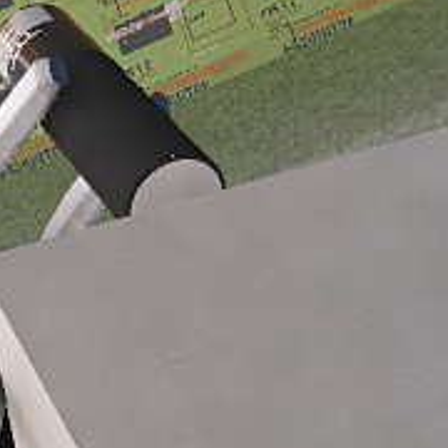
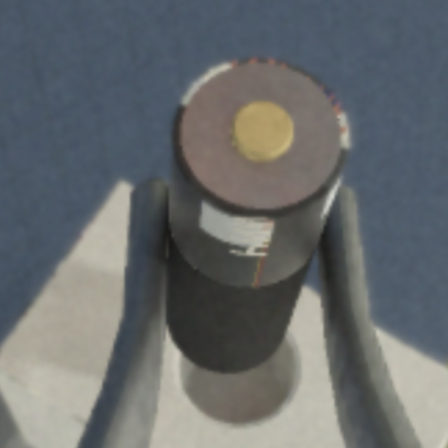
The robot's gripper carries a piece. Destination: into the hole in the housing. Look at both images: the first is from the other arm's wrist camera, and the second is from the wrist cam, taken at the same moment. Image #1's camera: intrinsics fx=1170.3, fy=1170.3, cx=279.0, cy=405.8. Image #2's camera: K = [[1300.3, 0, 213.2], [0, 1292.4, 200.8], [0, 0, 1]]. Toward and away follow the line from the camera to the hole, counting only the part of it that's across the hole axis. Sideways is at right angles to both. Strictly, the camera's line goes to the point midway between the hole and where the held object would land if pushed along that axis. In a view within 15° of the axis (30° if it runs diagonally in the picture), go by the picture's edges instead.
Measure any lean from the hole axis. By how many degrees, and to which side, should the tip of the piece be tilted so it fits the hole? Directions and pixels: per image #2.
1.6° to the right

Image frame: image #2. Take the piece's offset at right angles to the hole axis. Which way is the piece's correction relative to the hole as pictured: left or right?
Right
